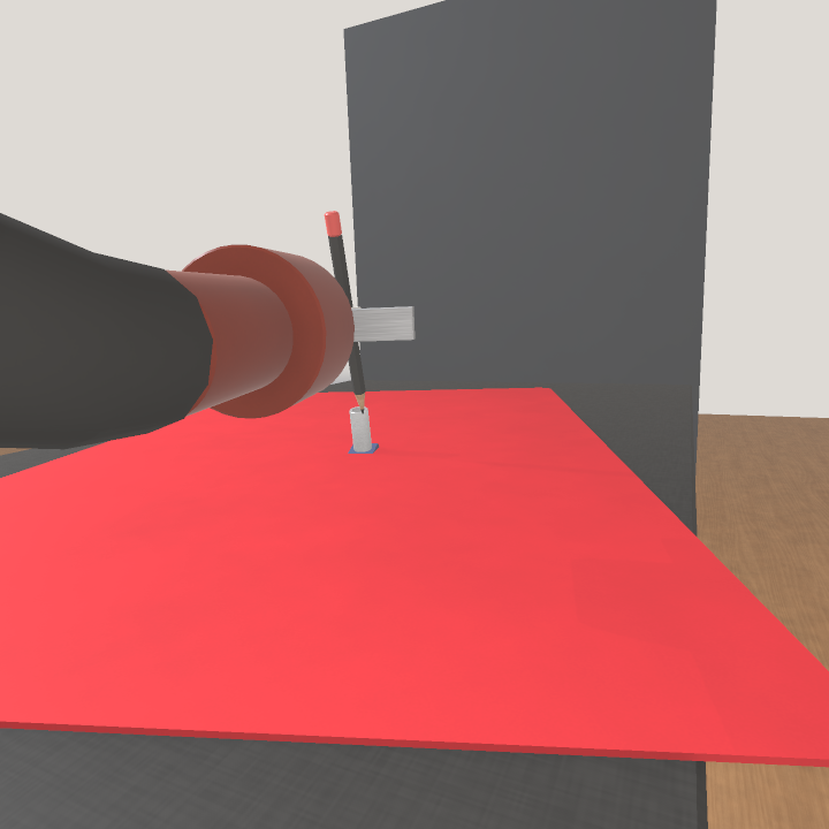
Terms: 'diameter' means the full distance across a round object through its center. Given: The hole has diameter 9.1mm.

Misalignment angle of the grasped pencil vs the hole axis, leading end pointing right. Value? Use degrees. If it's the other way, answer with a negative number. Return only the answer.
2

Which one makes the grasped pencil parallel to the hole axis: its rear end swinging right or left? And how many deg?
Right, 2°

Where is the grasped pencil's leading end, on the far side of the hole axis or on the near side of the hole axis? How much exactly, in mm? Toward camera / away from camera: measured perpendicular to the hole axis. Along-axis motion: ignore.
Can't tell exactly from this view: somewhere between 17.0 mm to the near side and 7.0 mm to the near side. I'd look again from closer, or from another side.

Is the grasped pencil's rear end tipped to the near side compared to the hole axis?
Yes

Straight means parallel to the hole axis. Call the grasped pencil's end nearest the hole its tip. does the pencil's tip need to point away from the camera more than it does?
no

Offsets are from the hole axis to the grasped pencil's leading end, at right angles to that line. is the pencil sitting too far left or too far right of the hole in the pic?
too far right
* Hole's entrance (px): (358,409)
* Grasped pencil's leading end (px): (362,413)
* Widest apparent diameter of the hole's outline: 13 px
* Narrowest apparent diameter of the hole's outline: 4 px
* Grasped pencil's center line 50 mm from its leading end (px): (352,346)
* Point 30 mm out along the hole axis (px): (354,369)
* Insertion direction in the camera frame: [0.07, 0.93, 0.36]
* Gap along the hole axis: 1.6 mm
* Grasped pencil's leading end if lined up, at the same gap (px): (358,407)
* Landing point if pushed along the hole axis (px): (363,415)
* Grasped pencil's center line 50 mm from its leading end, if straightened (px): (355,343)
